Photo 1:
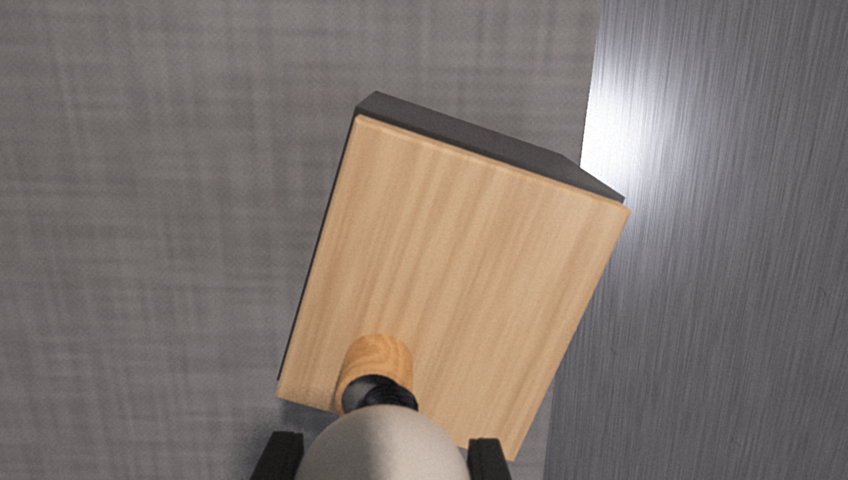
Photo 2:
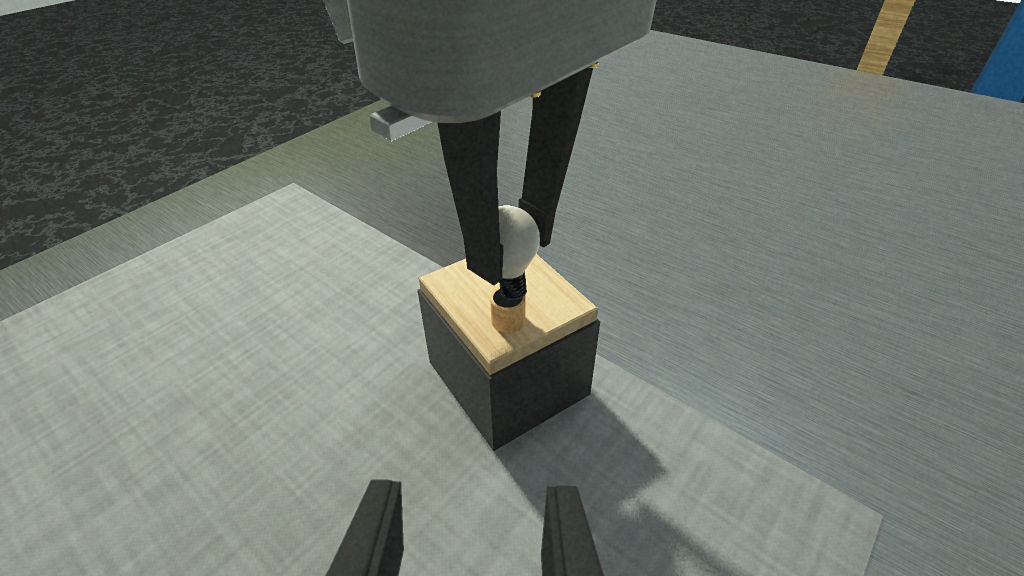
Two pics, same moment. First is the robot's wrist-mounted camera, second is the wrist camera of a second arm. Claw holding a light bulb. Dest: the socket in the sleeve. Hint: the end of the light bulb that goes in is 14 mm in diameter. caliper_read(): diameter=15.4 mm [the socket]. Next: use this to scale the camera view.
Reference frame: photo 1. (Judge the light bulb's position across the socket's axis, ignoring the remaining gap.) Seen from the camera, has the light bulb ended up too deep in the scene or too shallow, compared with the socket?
Too deep
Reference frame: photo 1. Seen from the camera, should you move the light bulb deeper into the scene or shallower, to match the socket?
Shallower
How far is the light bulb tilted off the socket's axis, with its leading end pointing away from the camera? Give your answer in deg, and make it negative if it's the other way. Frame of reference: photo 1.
8
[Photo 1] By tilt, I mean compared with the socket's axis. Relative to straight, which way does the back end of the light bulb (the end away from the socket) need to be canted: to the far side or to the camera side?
Far side
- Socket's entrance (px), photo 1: (373, 402)
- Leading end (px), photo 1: (389, 409)
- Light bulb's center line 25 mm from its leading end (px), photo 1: (384, 473)
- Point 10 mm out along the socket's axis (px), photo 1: (370, 429)
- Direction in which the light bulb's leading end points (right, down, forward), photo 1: [-0.03, -0.19, 0.98]
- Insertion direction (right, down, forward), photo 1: [-0.01, -0.32, 0.95]
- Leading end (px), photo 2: (513, 292)
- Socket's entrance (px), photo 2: (507, 297)
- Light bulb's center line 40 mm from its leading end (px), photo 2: (504, 225)
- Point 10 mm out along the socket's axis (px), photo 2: (507, 282)
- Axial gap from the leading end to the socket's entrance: 1.0 mm
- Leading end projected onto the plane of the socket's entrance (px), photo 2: (513, 294)
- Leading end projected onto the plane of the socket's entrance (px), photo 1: (389, 406)
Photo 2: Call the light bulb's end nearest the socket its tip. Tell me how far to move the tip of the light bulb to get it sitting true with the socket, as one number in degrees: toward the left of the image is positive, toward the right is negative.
6°
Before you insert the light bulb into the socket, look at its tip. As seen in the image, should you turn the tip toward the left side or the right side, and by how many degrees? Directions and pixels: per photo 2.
The left side, 6 degrees
